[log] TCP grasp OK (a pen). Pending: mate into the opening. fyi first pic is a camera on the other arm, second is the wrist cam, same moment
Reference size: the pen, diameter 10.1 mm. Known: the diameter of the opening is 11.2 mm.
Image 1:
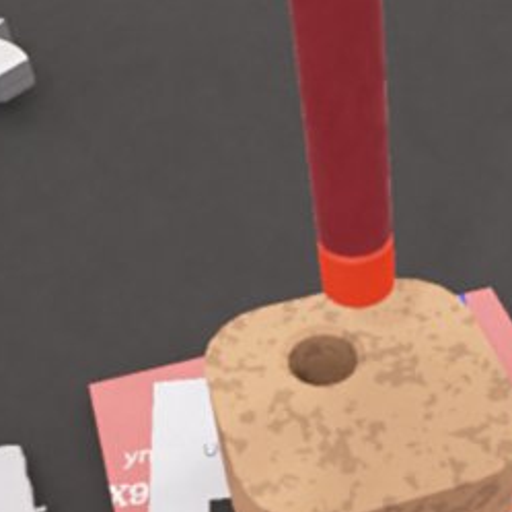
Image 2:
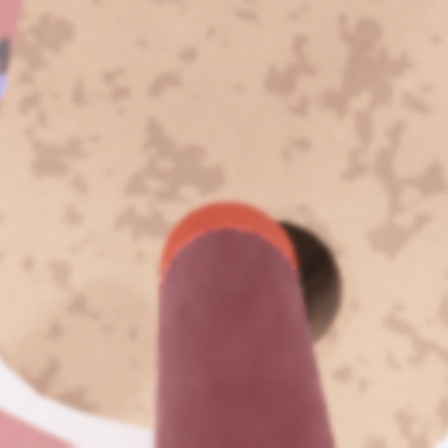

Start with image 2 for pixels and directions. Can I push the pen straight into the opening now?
No. Tilt the pen's rear end 3° to the left, pivoting on its leading end. Move the pen 3.5 mm to the right and 5.8 mm toward the bottom of the picture. Then push it straight in.

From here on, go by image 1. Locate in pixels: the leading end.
(359, 288)

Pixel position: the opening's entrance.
(322, 354)

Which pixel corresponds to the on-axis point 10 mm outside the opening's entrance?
(319, 307)

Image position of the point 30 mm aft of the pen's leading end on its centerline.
(343, 101)

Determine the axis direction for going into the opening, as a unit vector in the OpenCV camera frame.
[0.01, 0.64, 0.77]

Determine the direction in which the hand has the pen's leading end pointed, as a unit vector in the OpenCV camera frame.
[0.05, 0.63, 0.78]

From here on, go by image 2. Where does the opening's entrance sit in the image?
(275, 291)

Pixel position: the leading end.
(227, 266)

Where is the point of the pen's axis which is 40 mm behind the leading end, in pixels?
(242, 430)

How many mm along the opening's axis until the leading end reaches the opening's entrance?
16.6 mm

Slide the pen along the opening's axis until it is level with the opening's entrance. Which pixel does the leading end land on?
(232, 219)

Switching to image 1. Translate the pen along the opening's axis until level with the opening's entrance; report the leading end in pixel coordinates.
(361, 369)

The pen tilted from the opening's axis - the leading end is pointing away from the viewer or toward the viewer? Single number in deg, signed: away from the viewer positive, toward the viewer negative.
+1
